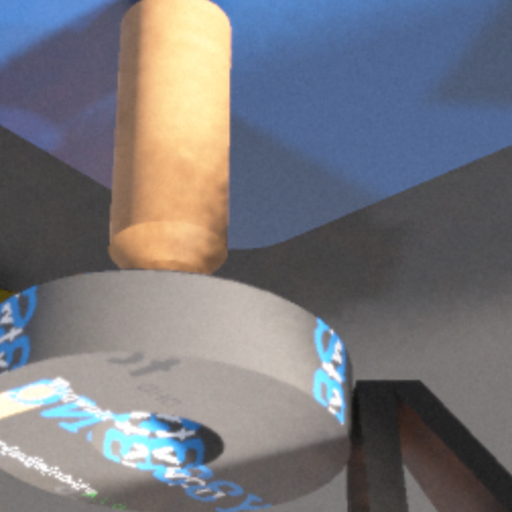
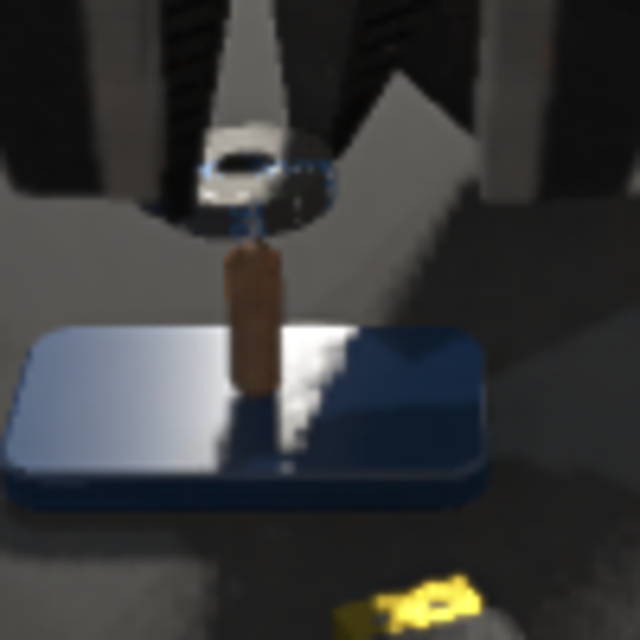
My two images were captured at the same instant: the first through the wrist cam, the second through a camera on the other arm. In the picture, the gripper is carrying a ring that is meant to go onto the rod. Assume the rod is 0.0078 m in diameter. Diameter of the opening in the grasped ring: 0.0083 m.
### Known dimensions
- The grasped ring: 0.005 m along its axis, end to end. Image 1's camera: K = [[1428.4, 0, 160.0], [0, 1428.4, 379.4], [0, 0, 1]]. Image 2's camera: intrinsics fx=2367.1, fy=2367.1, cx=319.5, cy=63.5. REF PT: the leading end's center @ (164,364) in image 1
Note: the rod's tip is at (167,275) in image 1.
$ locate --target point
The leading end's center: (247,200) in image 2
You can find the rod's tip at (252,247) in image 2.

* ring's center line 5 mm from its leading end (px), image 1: (157,436)
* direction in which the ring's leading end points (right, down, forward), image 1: [0.08, -0.89, 0.45]
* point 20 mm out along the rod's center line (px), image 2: (248,109)
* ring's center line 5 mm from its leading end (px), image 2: (244,166)
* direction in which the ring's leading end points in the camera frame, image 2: [0.07, 0.92, 0.39]
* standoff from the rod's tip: 6.7 mm
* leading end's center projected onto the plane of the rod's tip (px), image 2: (249,246)
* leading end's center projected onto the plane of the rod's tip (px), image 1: (167,271)
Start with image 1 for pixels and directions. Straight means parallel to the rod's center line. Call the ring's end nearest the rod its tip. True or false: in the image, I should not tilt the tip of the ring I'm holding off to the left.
False
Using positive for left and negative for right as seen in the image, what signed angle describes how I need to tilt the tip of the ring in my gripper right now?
3°
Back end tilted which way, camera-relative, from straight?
Toward the camera.
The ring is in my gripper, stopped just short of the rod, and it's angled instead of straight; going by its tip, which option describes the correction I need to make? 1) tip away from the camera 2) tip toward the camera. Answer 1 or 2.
2
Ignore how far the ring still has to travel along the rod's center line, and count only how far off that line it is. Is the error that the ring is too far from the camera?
No
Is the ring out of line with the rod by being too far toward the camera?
Yes
